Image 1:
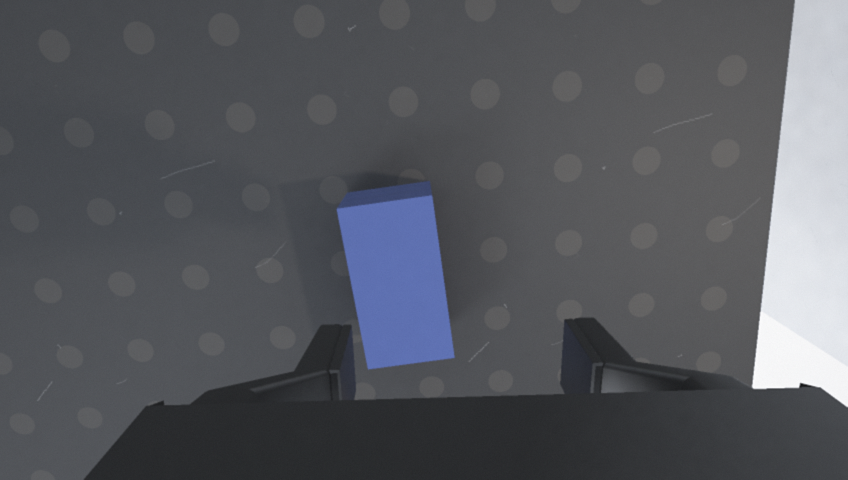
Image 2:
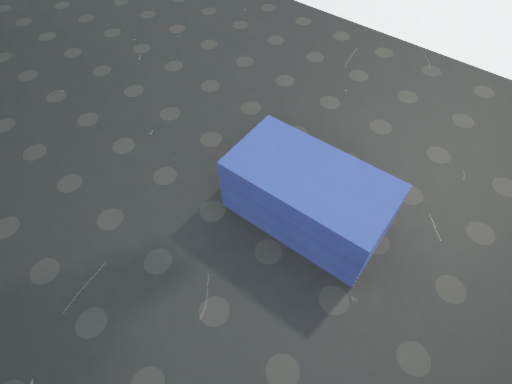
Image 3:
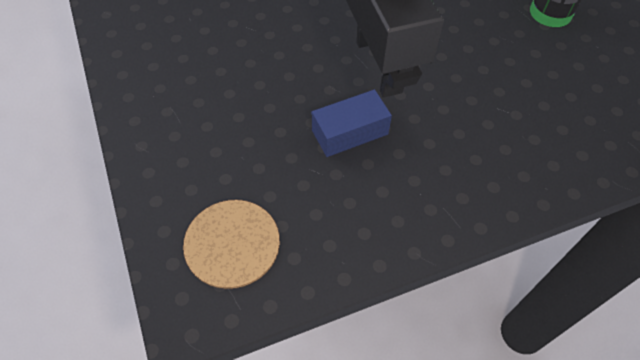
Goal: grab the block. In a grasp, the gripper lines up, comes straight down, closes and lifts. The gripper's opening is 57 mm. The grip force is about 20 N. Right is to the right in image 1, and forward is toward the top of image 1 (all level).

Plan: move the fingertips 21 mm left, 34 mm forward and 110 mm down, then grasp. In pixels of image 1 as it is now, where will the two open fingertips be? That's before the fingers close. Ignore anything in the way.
(333, 170) and (456, 167)

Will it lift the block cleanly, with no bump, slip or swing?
No.

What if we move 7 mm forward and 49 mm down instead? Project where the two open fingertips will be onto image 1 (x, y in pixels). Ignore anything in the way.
(369, 270) and (525, 266)

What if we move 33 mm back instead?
(358, 456) and (552, 451)

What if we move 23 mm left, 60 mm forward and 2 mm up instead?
(245, 135) and (487, 130)

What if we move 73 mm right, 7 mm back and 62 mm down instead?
(557, 291) and (699, 287)

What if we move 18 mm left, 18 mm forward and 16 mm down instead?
(297, 276) and (491, 271)

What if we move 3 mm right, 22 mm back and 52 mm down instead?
(380, 339) and (528, 335)

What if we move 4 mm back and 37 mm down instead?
(368, 312) and (532, 308)

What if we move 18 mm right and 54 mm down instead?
(418, 284) and (569, 280)
